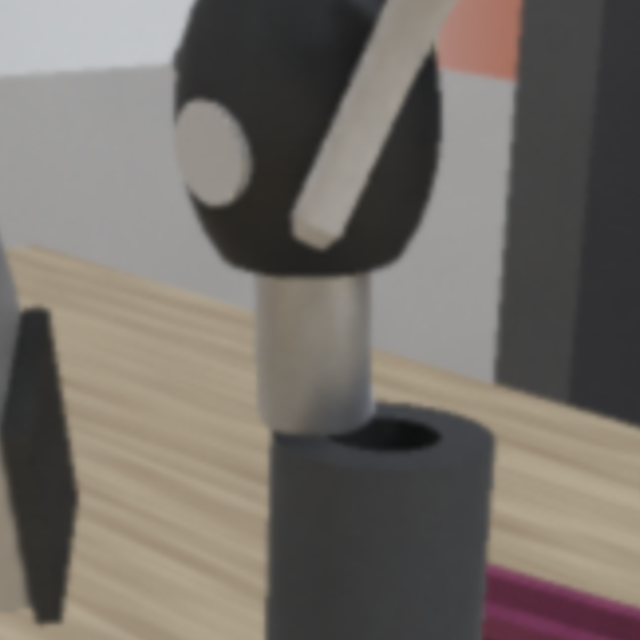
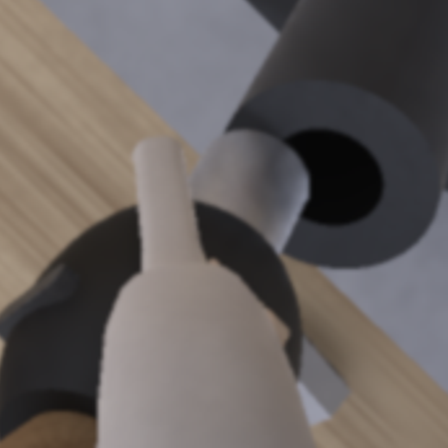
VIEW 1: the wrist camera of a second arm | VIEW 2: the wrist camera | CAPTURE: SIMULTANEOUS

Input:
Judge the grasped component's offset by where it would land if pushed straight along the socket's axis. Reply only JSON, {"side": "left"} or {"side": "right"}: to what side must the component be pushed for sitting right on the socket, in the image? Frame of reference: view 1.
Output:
{"side": "right"}
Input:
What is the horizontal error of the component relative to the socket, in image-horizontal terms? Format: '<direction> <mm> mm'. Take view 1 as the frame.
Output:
left 7.7 mm
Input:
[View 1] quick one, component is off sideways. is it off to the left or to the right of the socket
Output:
to the left
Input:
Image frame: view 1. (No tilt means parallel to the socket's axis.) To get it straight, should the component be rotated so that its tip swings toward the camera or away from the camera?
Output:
Toward the camera
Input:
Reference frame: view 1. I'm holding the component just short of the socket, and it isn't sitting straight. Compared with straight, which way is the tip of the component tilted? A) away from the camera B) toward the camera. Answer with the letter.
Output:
A
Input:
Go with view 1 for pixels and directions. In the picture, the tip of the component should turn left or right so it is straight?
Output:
left
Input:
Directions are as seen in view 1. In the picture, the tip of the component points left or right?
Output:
right
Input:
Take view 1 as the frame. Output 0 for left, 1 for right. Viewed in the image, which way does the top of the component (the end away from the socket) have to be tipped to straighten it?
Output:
1
